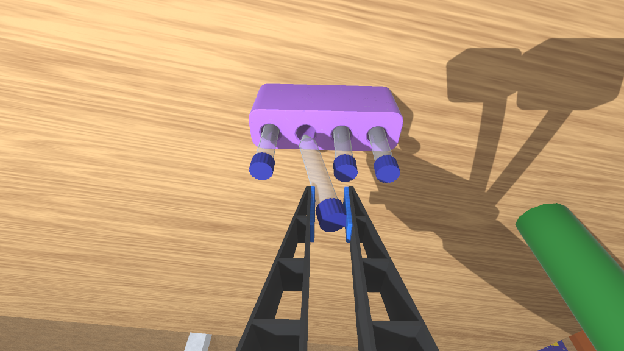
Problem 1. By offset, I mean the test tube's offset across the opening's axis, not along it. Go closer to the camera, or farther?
Farther.
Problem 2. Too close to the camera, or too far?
Too close.
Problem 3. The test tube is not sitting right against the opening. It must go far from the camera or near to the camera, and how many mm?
Far from the camera, by 4.6 mm.
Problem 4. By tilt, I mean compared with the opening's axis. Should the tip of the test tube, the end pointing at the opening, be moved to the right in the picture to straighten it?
Yes
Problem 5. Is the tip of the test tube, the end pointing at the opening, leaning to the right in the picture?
No
